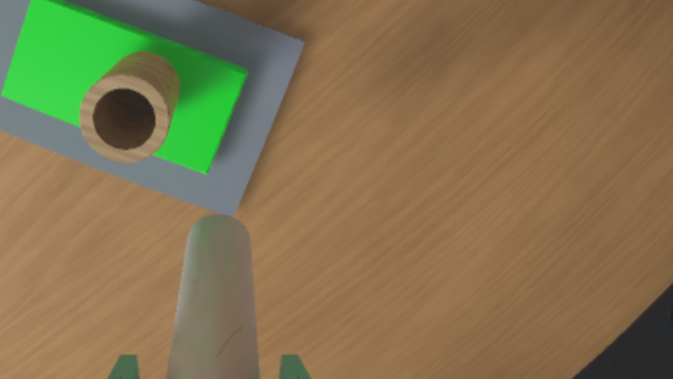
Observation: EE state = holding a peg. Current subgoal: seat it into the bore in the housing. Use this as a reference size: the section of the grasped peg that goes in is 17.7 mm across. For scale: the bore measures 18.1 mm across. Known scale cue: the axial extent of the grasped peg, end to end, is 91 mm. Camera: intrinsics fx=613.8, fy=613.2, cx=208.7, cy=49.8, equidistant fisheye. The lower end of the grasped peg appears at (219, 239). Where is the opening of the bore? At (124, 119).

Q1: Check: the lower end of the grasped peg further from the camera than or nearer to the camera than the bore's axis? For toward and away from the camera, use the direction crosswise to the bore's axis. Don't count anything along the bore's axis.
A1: further

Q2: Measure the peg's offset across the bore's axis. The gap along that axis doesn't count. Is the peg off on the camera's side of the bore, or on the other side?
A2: the other side

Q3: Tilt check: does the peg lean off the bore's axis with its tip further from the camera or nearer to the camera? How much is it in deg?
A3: nearer, 1.4 degrees

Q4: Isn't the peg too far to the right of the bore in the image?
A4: Yes

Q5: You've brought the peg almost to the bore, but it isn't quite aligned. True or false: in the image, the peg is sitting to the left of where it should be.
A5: False
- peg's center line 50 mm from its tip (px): (214, 342)
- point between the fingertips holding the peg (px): (209, 373)
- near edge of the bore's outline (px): (129, 88)
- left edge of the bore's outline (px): (93, 112)
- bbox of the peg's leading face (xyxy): [194, 217, 243, 260]
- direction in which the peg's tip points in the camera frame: [0.03, -0.15, 0.99]
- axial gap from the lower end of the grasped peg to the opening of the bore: 8.8 mm
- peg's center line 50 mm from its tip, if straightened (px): (219, 338)
